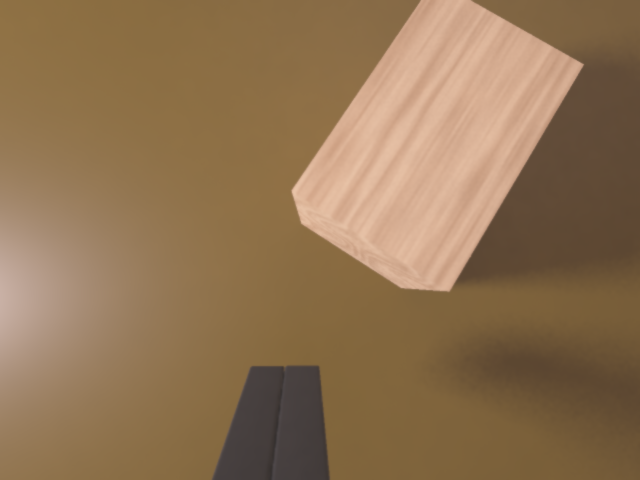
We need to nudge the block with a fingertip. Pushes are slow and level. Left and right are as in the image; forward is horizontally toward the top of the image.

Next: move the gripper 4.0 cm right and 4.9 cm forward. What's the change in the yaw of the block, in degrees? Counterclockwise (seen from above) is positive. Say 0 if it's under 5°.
14

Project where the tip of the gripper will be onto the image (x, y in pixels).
(415, 223)
